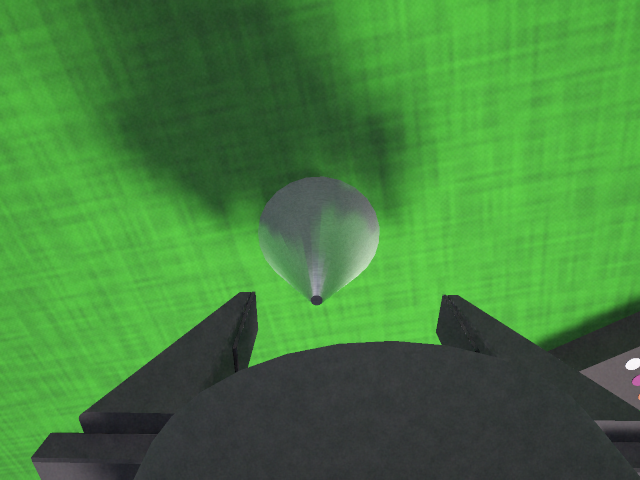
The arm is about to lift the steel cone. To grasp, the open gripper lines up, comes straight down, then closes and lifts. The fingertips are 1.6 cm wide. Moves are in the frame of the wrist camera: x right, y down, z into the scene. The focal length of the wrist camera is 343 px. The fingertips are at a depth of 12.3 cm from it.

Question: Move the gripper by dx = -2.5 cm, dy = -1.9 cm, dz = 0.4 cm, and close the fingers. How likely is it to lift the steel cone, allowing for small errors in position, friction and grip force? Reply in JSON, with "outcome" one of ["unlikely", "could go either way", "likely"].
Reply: {"outcome": "could go either way"}

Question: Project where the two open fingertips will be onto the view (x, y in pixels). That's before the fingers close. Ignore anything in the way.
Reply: [191, 256] and [366, 259]
